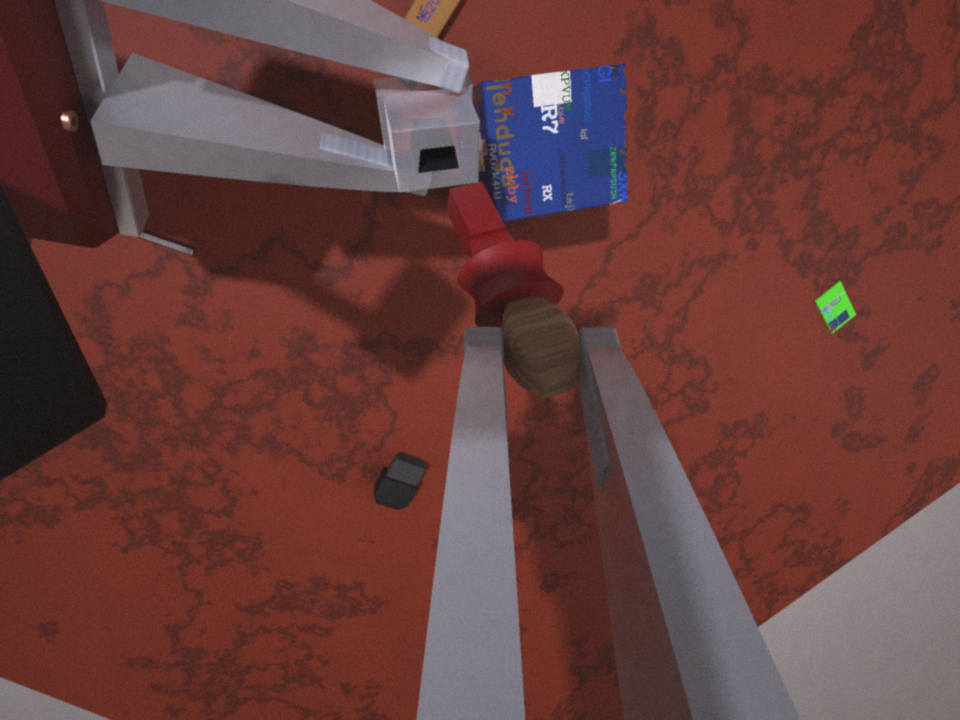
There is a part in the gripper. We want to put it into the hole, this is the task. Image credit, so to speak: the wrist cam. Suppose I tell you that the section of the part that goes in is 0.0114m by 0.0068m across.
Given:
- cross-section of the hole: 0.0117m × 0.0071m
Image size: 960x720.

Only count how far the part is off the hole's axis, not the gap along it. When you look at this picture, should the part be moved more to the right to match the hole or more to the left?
left
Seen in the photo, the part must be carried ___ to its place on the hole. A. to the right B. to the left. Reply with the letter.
B
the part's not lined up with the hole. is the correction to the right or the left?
to the left
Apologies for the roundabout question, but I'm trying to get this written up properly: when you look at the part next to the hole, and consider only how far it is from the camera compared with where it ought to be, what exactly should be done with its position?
Move it closer to the camera
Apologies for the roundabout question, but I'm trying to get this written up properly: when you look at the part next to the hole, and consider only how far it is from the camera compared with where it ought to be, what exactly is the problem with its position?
It's too far from the camera
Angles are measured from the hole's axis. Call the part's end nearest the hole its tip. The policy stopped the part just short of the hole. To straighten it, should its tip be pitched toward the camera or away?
Its tip should be pitched away from the camera.
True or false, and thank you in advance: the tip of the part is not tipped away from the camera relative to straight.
True
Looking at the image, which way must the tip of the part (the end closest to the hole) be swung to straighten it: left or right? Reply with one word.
right
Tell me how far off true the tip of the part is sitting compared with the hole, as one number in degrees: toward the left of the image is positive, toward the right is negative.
5.3°
